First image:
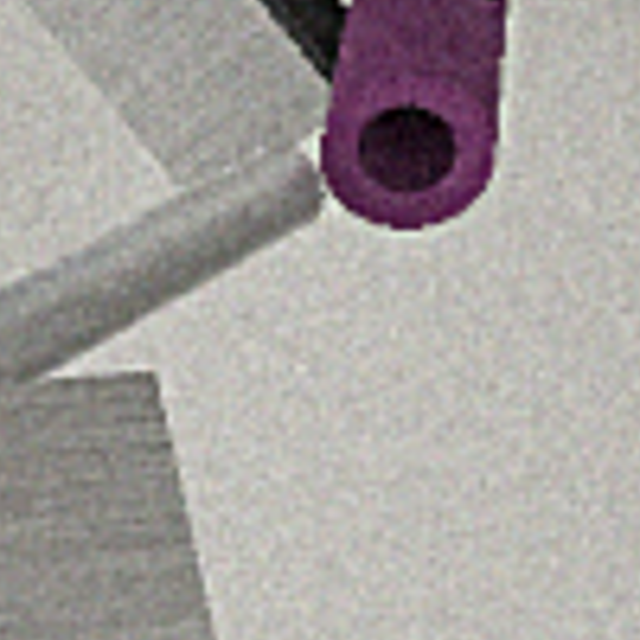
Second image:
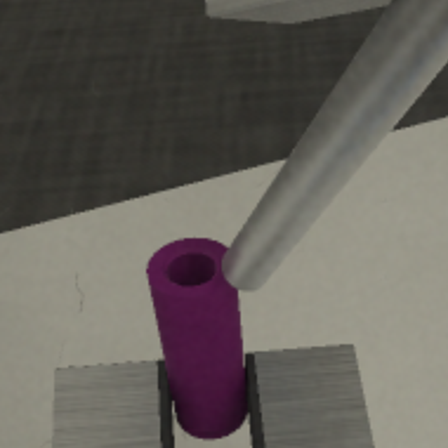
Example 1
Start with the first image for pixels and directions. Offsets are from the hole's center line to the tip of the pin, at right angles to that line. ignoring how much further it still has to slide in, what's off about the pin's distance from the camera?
it's too far
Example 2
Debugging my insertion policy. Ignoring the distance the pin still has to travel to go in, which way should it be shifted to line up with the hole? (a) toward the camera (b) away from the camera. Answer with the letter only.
a
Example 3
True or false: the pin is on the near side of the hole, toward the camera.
False
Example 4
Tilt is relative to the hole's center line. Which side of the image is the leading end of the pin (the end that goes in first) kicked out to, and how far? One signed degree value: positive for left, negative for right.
-30°
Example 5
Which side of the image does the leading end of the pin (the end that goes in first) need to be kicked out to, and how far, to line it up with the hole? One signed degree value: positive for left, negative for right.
30°
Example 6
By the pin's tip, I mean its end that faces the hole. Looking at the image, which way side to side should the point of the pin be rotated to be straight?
Left
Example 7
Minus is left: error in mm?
-6.7 mm
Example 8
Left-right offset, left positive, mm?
6.7 mm
